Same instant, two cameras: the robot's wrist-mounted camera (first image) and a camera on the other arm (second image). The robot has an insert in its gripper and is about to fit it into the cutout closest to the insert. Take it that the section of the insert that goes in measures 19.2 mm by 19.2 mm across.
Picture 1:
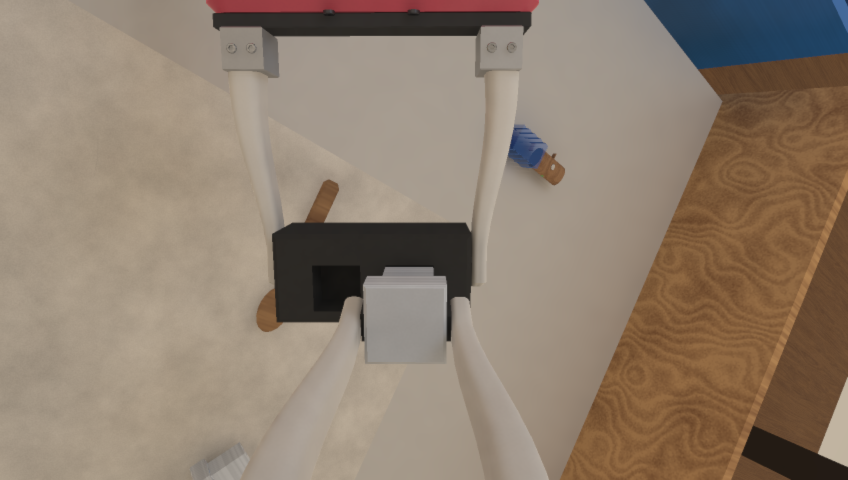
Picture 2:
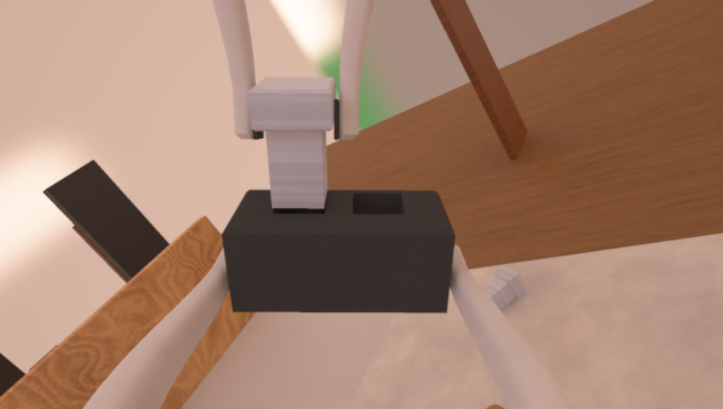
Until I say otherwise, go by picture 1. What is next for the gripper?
It's lined up and straight, so slide it straight in.

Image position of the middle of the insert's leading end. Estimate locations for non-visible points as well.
(409, 290)

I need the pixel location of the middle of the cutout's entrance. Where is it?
(409, 288)

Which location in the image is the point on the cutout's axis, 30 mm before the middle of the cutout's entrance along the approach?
(406, 311)

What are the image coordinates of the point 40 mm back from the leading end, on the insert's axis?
(405, 322)

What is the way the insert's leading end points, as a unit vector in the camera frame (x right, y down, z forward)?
[0.01, -0.18, 0.98]

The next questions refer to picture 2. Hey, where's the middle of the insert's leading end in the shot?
(301, 197)

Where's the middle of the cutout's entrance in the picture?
(301, 202)

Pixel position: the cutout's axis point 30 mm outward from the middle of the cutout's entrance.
(297, 127)

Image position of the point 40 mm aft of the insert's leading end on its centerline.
(295, 92)

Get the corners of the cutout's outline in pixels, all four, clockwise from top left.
(280, 192), (328, 193), (324, 213), (271, 213)

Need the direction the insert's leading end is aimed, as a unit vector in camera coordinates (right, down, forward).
[-0.01, 0.91, 0.42]

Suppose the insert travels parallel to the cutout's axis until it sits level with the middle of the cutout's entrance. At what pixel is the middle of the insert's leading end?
(301, 202)

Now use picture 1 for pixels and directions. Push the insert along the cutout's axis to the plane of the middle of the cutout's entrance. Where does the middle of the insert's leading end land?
(409, 288)
